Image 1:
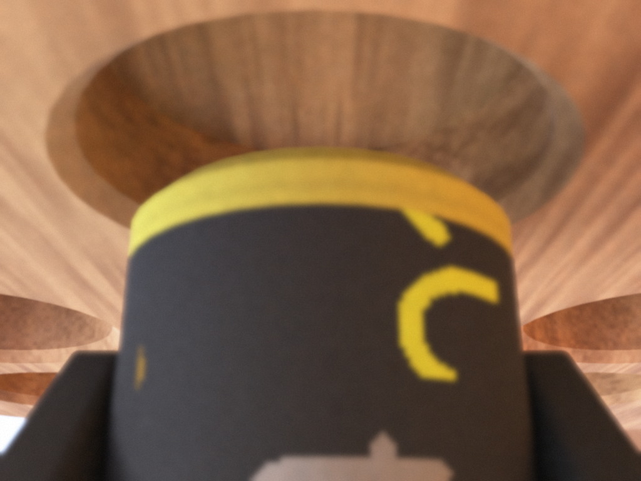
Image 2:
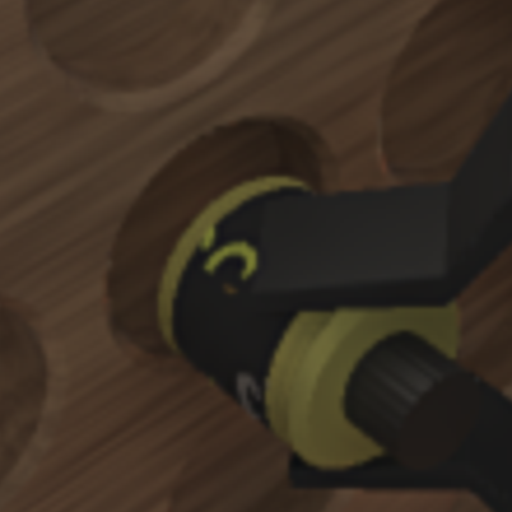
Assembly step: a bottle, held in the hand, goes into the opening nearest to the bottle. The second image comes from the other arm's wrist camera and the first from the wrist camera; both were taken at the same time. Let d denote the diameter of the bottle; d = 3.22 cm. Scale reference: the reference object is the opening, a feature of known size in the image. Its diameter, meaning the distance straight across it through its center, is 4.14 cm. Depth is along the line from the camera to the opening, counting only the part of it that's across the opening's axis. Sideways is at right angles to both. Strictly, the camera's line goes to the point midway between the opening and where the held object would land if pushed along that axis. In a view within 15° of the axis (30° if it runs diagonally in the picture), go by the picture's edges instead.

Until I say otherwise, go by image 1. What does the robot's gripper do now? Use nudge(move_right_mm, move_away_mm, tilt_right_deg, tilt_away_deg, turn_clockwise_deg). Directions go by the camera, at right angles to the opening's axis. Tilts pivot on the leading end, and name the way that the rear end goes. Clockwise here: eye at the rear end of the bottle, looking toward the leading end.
nudge(-0.5, -1.2, 0, 0, 0)
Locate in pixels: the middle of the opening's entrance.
(315, 177)
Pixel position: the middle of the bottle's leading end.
(320, 224)
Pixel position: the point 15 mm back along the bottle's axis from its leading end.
(320, 396)
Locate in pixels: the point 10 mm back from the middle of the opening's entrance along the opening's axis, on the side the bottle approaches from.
(315, 285)
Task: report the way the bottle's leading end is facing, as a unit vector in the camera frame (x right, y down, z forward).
[0.00, -0.93, 0.37]
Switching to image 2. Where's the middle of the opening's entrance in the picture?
(227, 247)
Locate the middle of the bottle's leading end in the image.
(237, 265)
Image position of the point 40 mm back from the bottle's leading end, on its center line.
(407, 396)
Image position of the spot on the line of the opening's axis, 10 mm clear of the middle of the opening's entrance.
(266, 277)
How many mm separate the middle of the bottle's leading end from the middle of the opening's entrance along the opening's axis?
4 mm
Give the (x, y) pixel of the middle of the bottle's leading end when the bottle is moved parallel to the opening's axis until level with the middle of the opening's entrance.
(221, 253)
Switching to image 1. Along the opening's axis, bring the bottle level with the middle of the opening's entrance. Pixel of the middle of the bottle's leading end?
(320, 183)
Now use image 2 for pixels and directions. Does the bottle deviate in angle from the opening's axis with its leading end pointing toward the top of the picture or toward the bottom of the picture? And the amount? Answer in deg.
0°
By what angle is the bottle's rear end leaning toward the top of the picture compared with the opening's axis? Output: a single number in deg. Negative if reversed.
0
